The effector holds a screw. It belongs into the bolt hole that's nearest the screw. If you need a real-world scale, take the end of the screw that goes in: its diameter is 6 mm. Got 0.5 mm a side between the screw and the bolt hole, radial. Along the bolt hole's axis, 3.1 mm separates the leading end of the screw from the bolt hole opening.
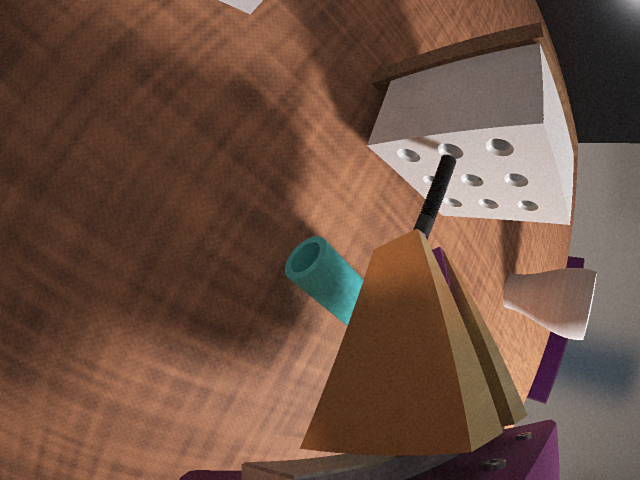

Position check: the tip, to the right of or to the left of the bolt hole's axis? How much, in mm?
0.2 mm right
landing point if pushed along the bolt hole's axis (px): (450, 151)
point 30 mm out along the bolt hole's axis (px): (430, 227)
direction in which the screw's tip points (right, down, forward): [0.42, -0.91, 0.05]
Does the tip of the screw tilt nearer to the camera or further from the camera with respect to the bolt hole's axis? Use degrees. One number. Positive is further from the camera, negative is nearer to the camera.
-4
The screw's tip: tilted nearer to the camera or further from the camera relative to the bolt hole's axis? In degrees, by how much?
4 deg nearer
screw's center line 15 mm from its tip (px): (435, 195)
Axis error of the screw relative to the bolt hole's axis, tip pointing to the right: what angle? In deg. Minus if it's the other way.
6
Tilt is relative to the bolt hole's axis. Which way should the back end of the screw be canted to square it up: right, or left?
It should be canted right.
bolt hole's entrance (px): (450, 151)
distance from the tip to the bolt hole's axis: 0.2 mm
